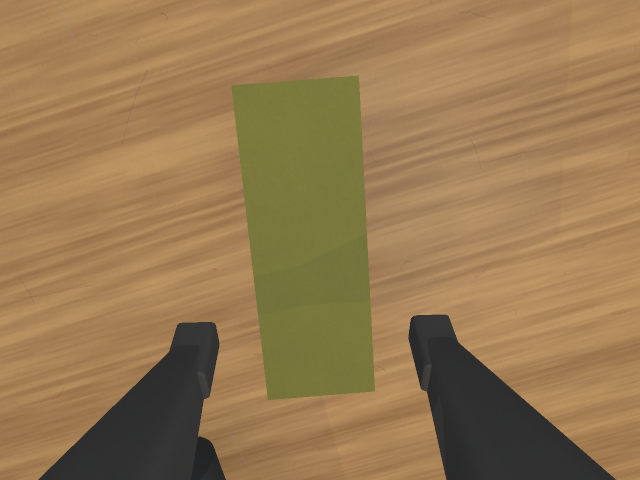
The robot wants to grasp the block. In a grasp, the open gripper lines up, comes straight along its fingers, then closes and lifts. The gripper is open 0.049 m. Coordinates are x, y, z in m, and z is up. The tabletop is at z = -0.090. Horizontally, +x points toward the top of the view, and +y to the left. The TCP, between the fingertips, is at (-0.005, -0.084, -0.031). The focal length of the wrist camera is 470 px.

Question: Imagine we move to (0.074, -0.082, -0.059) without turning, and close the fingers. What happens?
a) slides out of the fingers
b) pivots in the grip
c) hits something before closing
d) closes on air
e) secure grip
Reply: d

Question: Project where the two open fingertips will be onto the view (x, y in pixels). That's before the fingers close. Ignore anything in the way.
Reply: (212, 19) and (393, 15)
